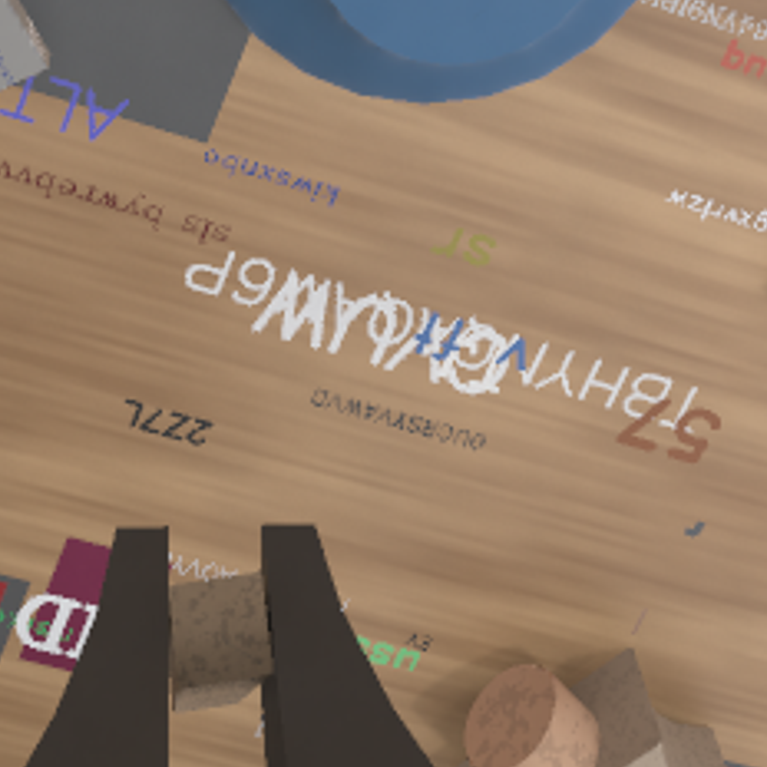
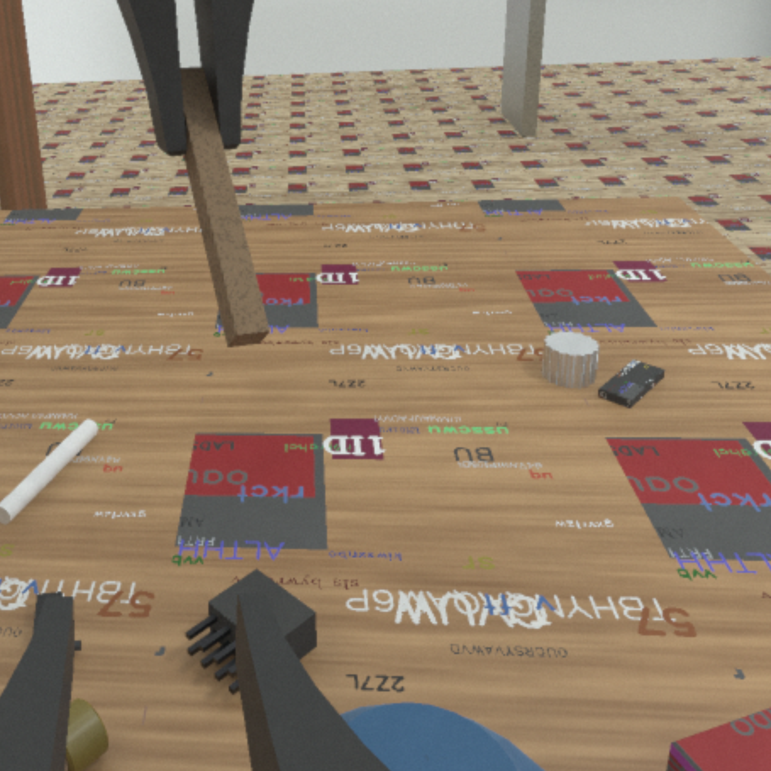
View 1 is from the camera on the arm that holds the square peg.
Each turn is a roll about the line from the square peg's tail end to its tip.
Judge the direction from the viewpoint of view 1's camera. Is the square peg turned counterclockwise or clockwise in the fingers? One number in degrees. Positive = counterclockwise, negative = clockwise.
+7
